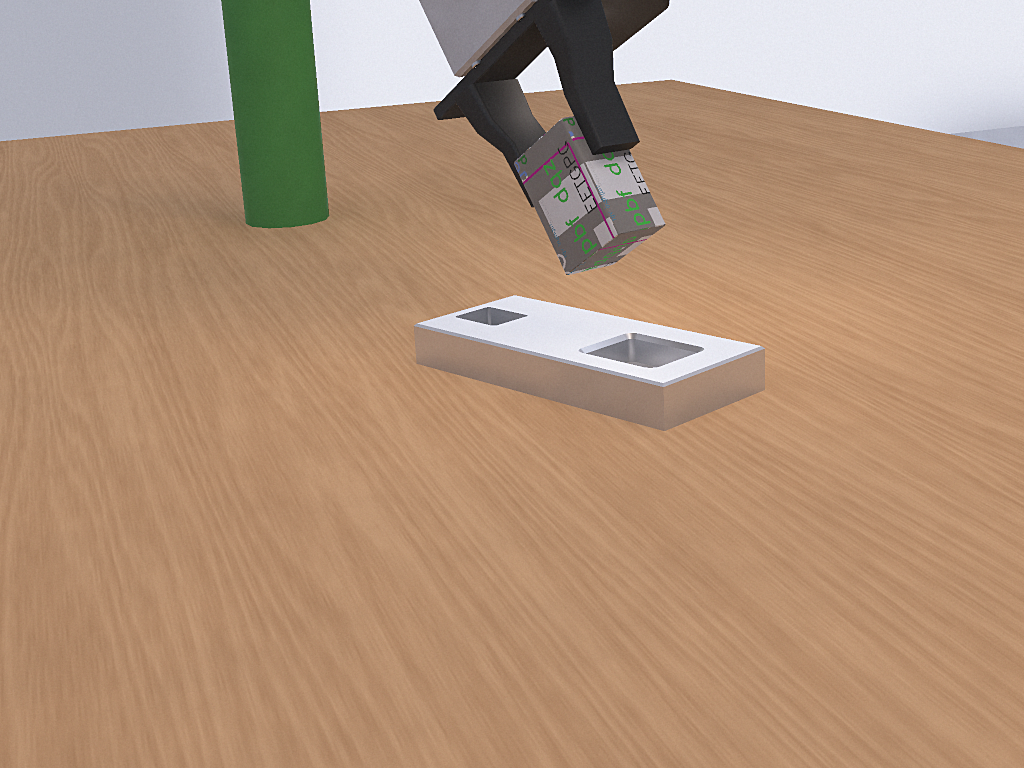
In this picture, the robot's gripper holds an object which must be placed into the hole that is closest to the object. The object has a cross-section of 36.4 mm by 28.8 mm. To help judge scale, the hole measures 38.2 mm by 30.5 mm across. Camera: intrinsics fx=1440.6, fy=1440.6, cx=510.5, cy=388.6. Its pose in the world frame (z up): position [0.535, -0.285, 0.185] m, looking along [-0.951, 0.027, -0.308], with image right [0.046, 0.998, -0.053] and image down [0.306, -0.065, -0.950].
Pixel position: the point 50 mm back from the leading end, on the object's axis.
(564, 142)
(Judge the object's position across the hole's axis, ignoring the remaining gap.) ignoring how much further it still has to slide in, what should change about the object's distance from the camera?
make it closer
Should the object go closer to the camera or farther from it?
Closer
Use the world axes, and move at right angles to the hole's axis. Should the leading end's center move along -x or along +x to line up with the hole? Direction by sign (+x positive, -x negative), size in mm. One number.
+13
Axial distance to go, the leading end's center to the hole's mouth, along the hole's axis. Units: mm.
39 mm
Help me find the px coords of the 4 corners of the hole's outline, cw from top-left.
(580, 350), (630, 333), (702, 348), (651, 367)
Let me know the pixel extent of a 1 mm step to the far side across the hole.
0.7
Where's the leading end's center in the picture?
(615, 250)
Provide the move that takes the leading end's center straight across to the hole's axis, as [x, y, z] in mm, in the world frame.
[12.7, 7.5, 0.0]
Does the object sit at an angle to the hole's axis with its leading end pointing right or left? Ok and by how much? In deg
Right, 23°
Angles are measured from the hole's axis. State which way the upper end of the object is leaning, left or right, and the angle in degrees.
Left, 23 degrees
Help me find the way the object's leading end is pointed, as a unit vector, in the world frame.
[0.45, 0.35, -0.82]
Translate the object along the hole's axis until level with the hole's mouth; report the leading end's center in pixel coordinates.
(618, 342)
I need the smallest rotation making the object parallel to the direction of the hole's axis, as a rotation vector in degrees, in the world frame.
[-21, 27, 0]
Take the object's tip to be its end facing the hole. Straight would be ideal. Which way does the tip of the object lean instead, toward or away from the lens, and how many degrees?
Toward the lens, 26°
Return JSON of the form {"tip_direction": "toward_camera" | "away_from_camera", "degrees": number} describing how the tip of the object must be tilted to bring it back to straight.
{"tip_direction": "away_from_camera", "degrees": 26}
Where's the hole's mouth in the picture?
(640, 349)
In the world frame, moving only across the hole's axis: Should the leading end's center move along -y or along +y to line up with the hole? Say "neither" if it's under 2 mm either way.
+y
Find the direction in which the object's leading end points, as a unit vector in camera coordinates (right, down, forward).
[0.41, 0.90, -0.16]
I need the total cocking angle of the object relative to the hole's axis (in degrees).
35°
